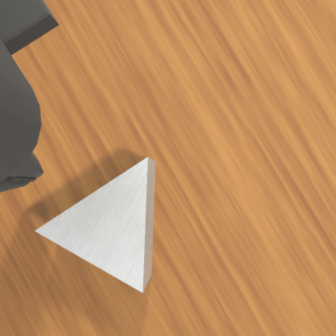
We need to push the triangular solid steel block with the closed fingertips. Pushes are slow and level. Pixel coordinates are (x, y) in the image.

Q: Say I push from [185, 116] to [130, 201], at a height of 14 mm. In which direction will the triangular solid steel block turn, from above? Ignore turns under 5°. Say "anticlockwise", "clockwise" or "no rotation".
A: no rotation

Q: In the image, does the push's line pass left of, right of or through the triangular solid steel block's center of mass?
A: Through it

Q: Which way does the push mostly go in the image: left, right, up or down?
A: down
